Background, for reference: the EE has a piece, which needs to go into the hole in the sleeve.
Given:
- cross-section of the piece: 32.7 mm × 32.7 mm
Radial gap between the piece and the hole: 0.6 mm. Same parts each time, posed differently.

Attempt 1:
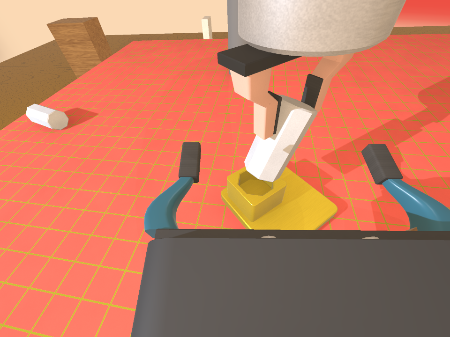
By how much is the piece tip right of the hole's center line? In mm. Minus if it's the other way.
4
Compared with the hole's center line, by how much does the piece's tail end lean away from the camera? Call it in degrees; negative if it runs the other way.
18.0
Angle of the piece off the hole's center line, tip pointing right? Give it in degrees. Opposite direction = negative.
-17.8
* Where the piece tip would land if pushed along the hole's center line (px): (259, 182)

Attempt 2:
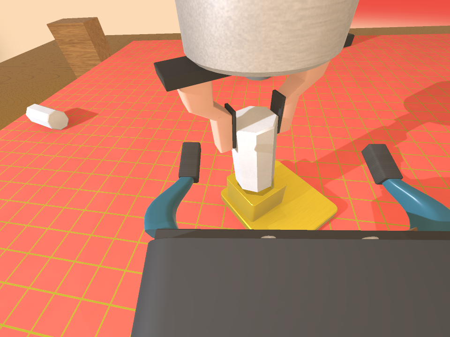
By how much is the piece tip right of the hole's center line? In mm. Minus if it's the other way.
-1
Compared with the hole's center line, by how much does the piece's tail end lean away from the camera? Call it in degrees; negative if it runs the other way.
-1.9
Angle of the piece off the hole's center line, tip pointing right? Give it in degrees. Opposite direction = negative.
4.6
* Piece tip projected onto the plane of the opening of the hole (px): (254, 186)

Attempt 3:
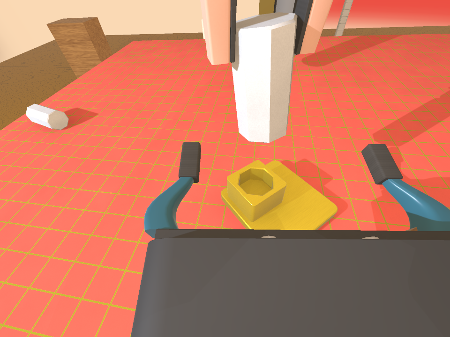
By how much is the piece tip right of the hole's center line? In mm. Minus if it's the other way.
1
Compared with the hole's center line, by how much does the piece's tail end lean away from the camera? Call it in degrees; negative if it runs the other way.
1.3
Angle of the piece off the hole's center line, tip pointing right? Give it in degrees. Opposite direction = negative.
5.5
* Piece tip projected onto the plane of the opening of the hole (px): (256, 187)

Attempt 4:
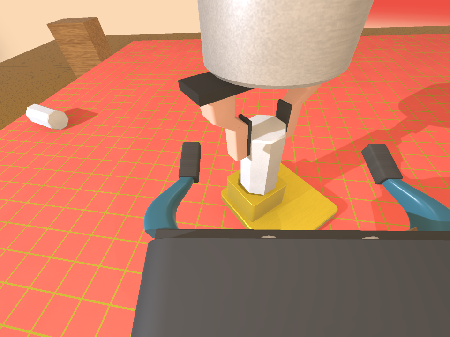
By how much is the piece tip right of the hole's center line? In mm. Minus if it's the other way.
2
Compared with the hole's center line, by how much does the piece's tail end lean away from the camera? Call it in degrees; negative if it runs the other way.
-2.5
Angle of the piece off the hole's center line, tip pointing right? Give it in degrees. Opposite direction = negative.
0.5
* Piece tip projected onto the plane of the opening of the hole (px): (258, 182)

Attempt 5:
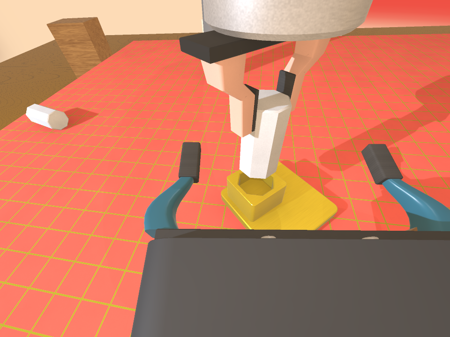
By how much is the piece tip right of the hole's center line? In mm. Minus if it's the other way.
0
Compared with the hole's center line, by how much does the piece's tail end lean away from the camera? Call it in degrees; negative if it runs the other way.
1.8
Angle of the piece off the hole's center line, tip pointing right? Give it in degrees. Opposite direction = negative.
-1.7
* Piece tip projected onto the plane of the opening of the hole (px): (255, 180)

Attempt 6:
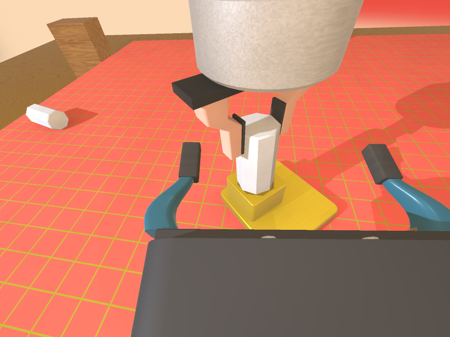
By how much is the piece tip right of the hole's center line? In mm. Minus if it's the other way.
-1
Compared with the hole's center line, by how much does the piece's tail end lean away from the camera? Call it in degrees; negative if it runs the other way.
0.6
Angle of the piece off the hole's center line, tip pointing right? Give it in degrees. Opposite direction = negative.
2.3
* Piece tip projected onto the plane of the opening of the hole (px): (255, 182)

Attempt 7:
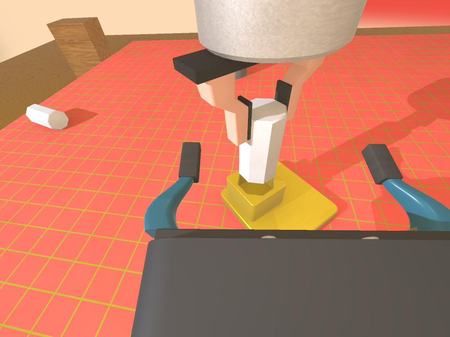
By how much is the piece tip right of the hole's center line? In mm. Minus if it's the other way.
0
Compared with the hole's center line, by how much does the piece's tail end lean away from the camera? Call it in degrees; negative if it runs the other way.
0.0
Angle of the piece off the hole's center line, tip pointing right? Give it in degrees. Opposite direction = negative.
0.0
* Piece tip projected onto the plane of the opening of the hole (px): (256, 180)
